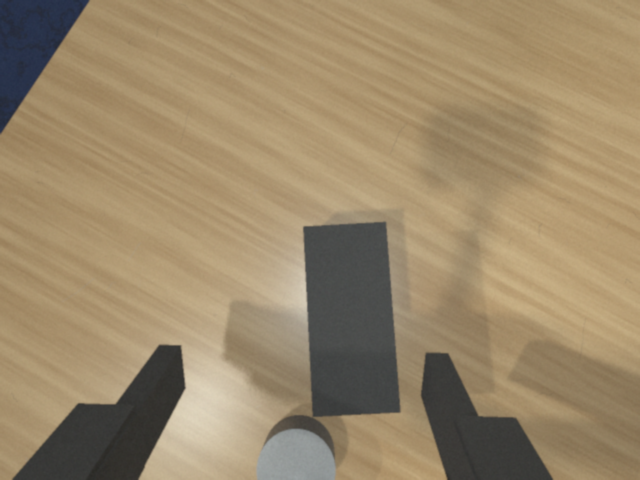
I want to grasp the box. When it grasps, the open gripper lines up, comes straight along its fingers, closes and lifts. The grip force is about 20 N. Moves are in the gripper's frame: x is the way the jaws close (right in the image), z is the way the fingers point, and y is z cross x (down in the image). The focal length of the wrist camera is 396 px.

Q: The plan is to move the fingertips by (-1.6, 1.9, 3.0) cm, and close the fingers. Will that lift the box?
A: No.
